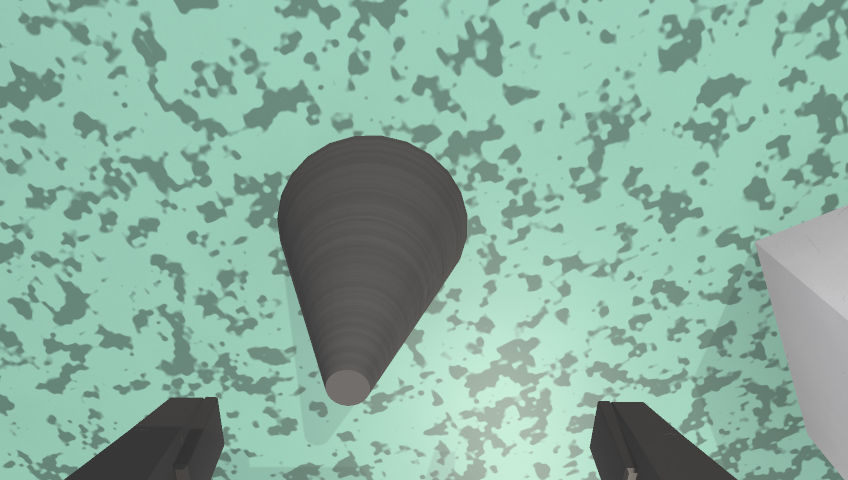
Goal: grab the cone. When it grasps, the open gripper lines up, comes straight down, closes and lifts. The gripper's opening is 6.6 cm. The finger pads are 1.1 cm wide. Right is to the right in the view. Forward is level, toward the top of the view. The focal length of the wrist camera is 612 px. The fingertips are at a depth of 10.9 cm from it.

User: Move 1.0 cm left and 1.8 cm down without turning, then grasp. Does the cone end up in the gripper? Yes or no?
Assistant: Yes

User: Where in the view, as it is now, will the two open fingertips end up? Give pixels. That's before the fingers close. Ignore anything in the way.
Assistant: (197, 358) and (520, 362)

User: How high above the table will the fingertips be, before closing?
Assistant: 7.6 cm
